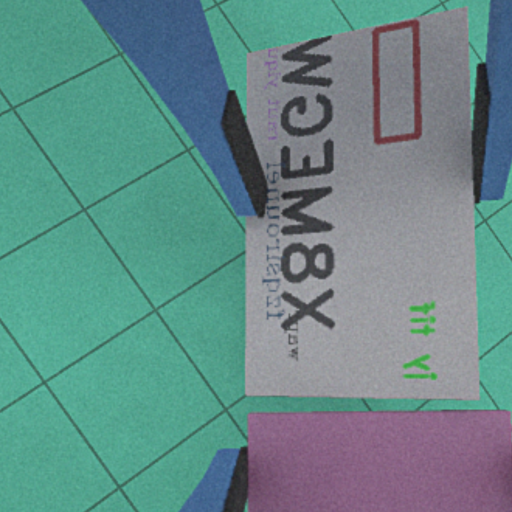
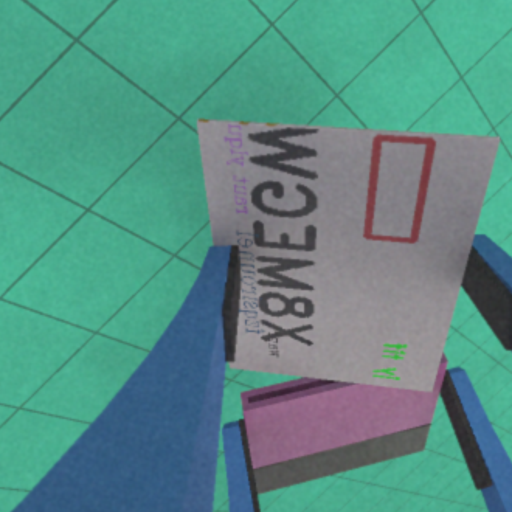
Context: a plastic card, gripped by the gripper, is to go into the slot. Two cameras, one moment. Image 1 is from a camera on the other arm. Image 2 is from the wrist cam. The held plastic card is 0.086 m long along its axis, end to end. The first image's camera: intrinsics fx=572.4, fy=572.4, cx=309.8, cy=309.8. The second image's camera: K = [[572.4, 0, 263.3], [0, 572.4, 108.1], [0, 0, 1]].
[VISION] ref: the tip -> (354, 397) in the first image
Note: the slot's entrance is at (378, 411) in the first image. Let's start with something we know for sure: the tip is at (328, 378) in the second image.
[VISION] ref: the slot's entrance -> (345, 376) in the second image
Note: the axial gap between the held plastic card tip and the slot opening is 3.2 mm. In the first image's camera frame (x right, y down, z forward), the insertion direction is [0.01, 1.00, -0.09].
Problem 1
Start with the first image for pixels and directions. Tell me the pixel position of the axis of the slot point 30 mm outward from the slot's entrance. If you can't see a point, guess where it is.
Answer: (375, 279)
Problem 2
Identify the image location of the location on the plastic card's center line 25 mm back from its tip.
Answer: (353, 287)
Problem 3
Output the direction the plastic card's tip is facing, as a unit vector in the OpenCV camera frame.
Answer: [0.01, 1.00, -0.09]
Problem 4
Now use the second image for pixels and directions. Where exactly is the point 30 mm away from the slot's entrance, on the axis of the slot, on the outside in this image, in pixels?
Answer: (350, 312)
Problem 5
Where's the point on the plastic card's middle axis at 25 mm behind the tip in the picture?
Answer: (331, 324)
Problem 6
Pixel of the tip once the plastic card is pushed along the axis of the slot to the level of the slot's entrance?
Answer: (328, 384)
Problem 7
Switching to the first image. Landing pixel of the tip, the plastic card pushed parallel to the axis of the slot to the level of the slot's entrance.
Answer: (354, 412)
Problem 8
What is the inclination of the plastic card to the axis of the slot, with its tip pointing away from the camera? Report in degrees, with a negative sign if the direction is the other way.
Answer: 0.1
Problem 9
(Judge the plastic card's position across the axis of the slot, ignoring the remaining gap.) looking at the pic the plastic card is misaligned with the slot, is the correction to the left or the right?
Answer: to the right
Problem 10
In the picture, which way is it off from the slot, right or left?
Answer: left
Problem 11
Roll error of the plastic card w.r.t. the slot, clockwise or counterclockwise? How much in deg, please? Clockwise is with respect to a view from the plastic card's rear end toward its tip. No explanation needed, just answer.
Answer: 20.5 degrees clockwise
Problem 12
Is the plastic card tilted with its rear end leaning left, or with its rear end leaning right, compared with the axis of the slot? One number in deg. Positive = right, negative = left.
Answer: 0.4
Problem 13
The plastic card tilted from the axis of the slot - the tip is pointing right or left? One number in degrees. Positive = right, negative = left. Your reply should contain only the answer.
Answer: -0.4
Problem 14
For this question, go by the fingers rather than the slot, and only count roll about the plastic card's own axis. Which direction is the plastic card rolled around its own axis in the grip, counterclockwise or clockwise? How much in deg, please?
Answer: 9.2 degrees clockwise
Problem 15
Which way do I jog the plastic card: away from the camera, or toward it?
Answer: away
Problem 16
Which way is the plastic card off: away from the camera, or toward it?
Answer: toward
